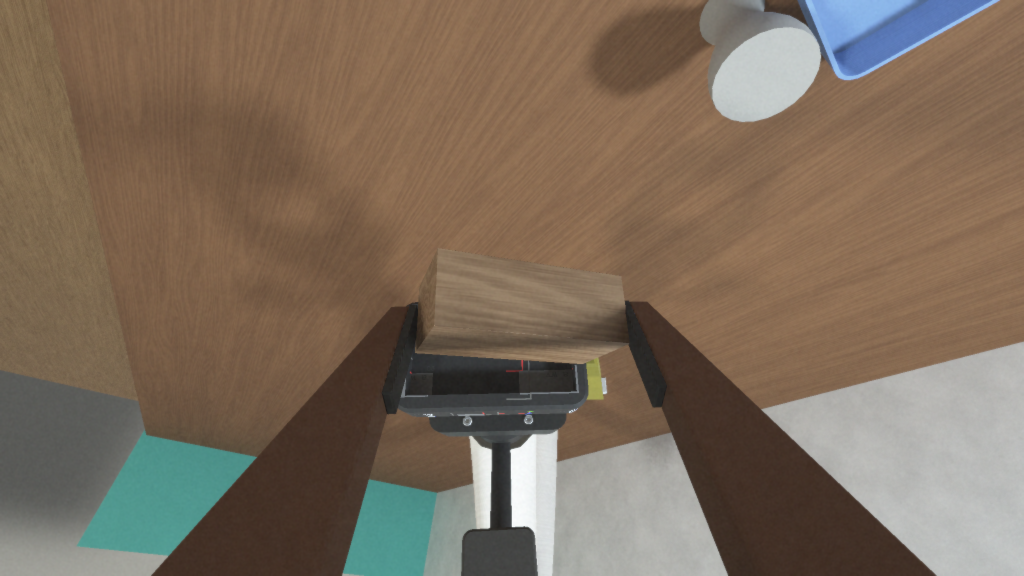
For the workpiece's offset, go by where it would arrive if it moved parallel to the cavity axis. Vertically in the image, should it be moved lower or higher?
Lower
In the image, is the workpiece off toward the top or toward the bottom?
Top
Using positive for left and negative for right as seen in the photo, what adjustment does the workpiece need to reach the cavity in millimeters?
+5.1 mm
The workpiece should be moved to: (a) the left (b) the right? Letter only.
a
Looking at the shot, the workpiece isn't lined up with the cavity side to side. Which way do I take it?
Left
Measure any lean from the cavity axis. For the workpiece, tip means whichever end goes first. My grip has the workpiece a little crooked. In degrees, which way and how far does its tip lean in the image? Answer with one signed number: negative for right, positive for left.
21°
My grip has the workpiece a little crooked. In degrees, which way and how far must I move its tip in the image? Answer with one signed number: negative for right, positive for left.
-21°
